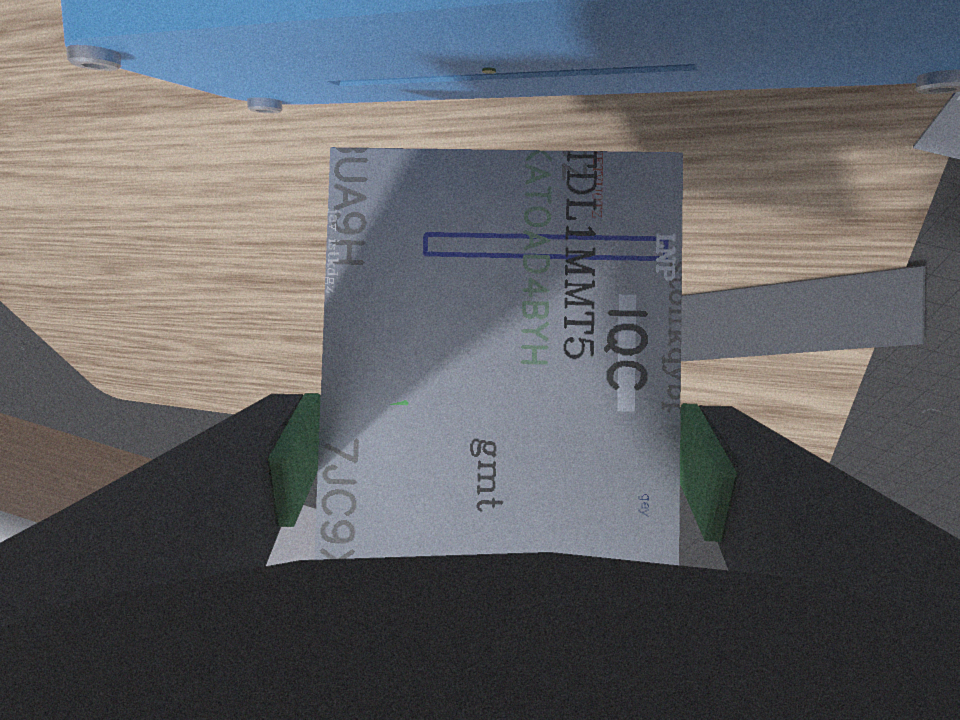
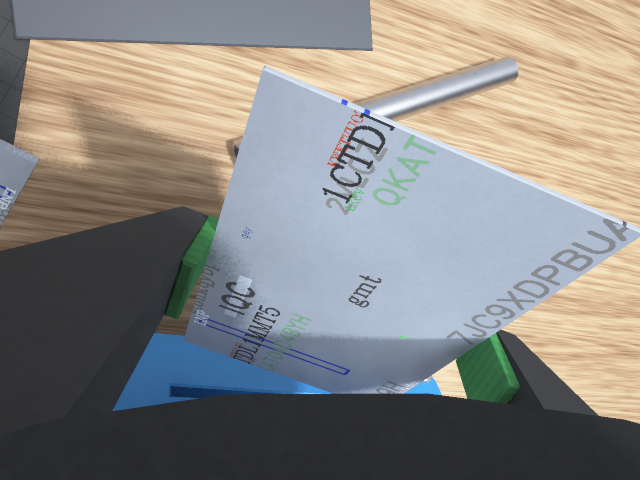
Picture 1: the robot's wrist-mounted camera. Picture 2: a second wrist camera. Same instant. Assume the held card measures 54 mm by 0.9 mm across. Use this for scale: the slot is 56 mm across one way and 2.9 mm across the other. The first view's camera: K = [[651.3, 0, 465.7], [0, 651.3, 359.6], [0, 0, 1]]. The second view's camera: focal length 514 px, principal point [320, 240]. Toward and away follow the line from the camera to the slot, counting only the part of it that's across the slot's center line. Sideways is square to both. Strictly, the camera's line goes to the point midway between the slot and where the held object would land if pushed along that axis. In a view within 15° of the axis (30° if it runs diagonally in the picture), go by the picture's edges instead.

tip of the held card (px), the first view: [505, 150]
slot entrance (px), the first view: [498, 76]
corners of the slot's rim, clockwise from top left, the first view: [331, 81], [694, 64], [694, 69], [340, 85]
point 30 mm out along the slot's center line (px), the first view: [491, 275]
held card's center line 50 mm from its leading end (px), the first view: [497, 477]
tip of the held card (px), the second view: [284, 374]
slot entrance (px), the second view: [276, 397]
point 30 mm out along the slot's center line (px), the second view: [317, 330]
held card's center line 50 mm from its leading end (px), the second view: [357, 285]
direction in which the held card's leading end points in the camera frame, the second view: [-0.32, 0.53, 0.78]
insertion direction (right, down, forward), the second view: [-0.37, 0.71, 0.60]
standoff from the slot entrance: 10.7 mm
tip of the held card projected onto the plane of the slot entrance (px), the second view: [271, 396]
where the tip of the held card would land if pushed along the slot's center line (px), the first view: [507, 75]

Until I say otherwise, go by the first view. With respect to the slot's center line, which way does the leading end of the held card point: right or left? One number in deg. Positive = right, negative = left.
-1

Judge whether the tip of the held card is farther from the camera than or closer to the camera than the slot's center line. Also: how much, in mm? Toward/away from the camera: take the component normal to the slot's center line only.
closer, 0.4 mm

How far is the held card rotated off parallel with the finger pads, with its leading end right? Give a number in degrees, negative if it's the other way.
0

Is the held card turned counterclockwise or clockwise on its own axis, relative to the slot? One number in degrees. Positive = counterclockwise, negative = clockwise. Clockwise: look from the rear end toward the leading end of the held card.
-17

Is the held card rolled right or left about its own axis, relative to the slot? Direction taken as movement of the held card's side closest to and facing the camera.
right

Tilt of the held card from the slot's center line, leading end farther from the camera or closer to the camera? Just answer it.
farther

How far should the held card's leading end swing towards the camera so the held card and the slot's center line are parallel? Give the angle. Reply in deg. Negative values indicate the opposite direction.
+15

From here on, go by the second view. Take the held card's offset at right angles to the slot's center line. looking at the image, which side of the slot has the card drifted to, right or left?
left

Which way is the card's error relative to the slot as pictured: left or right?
Left
